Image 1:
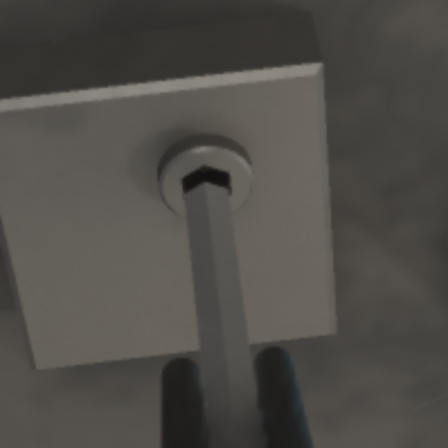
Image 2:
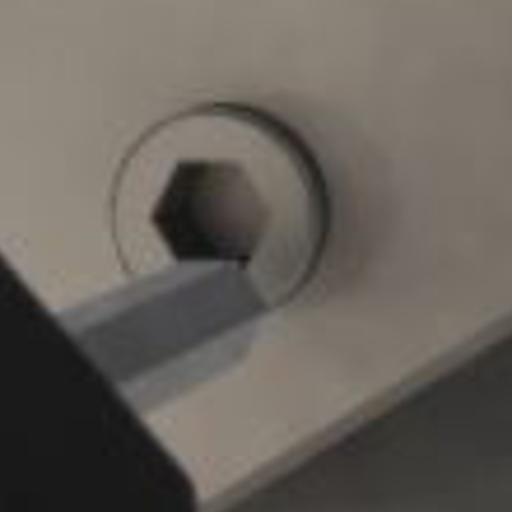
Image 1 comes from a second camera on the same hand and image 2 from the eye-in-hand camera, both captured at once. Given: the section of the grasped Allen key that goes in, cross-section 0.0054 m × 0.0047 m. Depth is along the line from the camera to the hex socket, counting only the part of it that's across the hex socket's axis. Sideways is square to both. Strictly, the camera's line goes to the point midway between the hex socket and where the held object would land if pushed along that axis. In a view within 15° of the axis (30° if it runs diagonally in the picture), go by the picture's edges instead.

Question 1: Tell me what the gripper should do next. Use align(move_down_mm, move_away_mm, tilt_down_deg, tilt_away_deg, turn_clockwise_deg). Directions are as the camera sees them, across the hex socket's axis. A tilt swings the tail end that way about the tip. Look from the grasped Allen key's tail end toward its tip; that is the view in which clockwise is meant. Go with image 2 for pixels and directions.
align(-4.1, 0.8, 0, 0, 0)
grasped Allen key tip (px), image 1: [207, 199]
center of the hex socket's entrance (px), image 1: [206, 186]
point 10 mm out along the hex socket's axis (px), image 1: [213, 245]
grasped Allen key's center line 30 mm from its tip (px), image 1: [231, 405]
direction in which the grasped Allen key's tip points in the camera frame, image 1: [-0.10, -0.66, 0.74]
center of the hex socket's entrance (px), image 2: [210, 216]
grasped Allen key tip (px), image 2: [215, 310]
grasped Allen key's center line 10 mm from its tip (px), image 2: [150, 341]
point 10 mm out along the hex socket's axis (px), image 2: [149, 239]
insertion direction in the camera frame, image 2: [0.26, 0.02, 0.97]
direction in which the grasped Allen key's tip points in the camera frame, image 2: [0.26, 0.02, 0.97]
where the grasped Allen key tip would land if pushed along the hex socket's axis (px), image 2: [258, 289]
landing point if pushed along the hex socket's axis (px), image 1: [201, 157]
